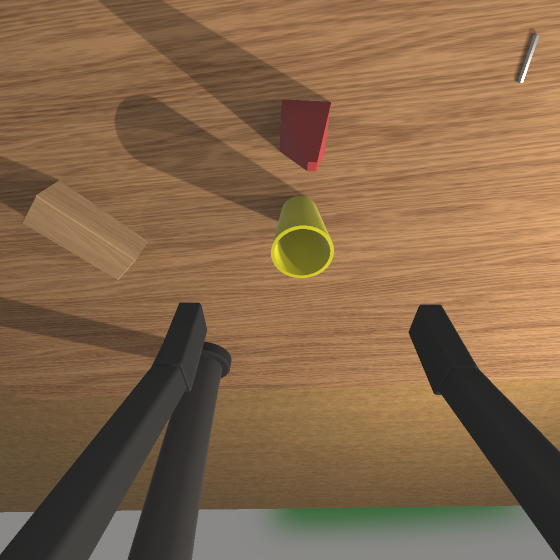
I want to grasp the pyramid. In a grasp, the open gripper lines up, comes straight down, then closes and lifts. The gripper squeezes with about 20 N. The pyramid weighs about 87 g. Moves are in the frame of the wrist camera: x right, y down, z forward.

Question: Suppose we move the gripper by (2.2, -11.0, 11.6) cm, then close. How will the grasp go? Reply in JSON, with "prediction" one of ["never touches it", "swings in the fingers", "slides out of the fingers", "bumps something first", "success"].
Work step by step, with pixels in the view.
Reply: Open fingertips: (268, 162) and (375, 162)
Their height above the table: 8.0 cm
Way in: clear.
The fingers overlap it by 3.5 cm from their tips.
Width at the pads: 1.9 cm
Once gripped, the pads press on it about 10° from head-on.
Weight: about 87 g
Center of mass: (305, 136), 0.5 cm horizontally from the middle of where it's gripped
The pads can hold that.
Answer: {"prediction": "success"}
